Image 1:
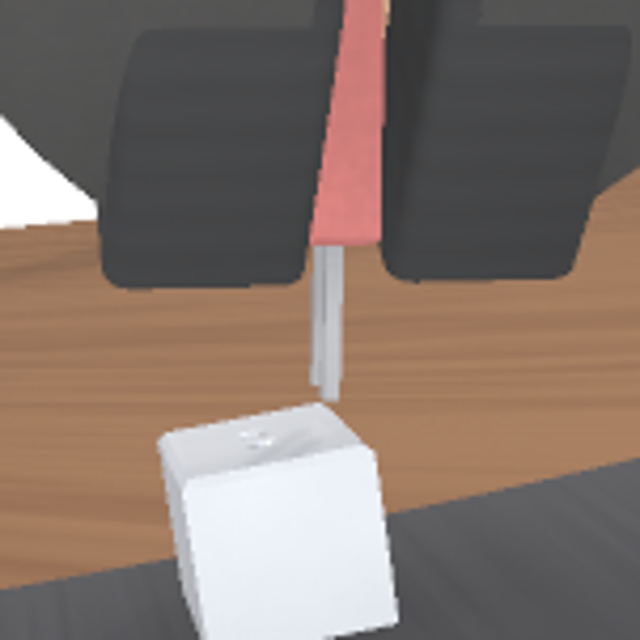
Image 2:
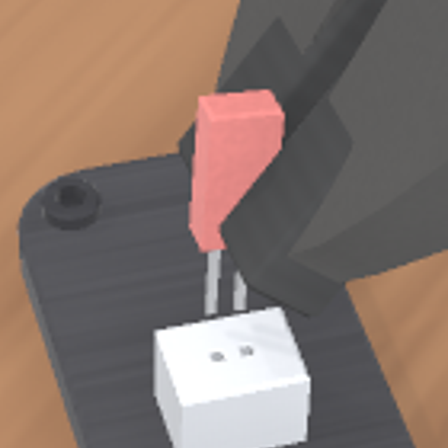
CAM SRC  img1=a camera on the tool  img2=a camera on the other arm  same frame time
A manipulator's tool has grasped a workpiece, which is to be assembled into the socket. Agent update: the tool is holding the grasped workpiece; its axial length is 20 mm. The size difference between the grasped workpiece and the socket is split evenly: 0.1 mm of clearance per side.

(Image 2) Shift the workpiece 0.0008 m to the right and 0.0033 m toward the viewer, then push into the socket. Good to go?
Not yet. Tilt the workpiece's back end 2 degrees to the left and 11 degrees toward the viewer, pivoting on its tip. Then make that move, and slide it straight in.
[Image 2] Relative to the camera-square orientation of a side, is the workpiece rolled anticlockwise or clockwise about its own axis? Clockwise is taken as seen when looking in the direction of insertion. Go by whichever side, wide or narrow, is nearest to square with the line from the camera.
Anticlockwise
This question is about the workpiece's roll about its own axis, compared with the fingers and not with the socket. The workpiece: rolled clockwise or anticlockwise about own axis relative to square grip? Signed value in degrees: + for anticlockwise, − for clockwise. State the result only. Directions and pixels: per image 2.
0
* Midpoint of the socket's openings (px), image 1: (258, 438)
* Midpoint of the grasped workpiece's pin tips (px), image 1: (324, 390)
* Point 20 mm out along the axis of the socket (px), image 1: (183, 13)
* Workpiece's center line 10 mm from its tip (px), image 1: (329, 177)
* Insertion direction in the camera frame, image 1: [0.19, 0.98, 0.04]
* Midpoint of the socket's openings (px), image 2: (232, 352)
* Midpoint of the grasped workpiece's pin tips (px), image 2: (224, 309)
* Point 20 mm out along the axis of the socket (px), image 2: (239, 181)
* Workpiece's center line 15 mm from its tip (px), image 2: (236, 160)
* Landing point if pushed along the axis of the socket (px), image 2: (223, 323)
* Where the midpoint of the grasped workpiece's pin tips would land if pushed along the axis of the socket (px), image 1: (329, 425)
